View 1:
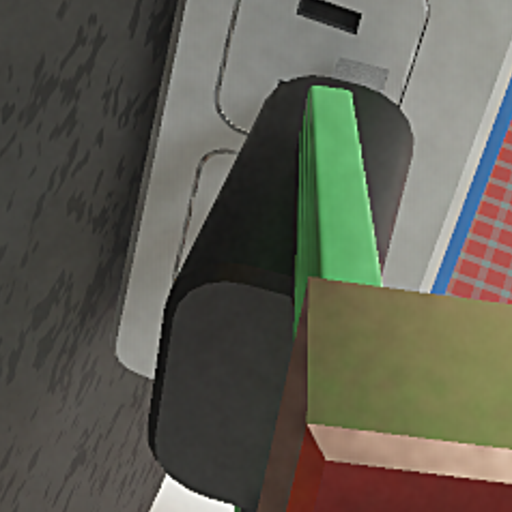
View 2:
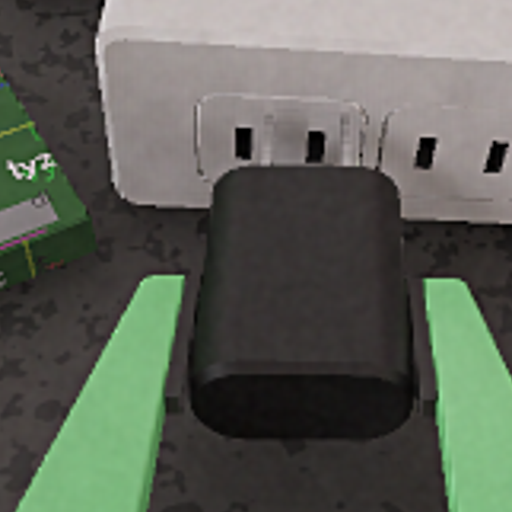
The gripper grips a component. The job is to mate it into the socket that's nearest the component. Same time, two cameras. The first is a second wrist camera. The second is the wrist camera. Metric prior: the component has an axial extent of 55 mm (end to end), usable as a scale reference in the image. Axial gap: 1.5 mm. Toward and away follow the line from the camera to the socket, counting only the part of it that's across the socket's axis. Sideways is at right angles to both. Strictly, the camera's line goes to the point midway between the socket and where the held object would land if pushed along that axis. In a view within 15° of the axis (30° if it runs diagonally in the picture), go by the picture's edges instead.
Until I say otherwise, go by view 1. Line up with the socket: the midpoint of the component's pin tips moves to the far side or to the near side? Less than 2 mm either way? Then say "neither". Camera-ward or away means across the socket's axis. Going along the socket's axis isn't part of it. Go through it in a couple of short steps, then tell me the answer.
View 1: tip at (354, 110), socket at (316, 57)
View 2: tip at (307, 126), socket at (279, 145)
Let g be the gap along the axis, d the offset away from view 1's camera, and s the offset to the right in view 1
s ≈ 7.3 mm
In view 1 it looks 3.1 mm out along the axis: 0.5 g + 0.86 d - 0.04 s = 3.1
In view 2 it looks -3.4 mm out along the axis: 0.72 g + 0.15 d - 0.68 s = -3.4
Solving: g = 1.5 mm, d = 3.1 mm
Answer: Near side
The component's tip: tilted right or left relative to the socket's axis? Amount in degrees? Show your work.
Tip at (354, 110)
50 mm back along its center line: (257, 365)
If it were straight, that would be at (223, 354)
The difference has a component of 34.9 px right
At about 10.63 px/mm, that's 34.9 / 10.63 = 3.3 mm
Its back end leans asin(3.3 / 50) = 4° that way, so its tip points left
Answer: Left, 4 degrees
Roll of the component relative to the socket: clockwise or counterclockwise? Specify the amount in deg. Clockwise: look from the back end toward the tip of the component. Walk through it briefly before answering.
Across its tip, its midline runs from (329, 104) to (378, 116)
Matched to the socket, that would run from (330, 102) to (378, 118)
So it's rolled about 4° counterclockwise
Answer: Counterclockwise, 4 degrees
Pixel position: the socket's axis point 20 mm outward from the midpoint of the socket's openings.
(269, 133)
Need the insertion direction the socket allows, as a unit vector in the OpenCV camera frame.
[0.27, -0.49, 0.83]
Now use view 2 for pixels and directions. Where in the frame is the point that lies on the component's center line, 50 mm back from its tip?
(302, 373)
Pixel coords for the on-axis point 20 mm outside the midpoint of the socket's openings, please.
(275, 234)
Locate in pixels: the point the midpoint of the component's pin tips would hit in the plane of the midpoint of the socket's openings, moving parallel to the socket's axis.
(307, 120)
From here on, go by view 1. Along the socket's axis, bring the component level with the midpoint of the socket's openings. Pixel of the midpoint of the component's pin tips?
(356, 105)
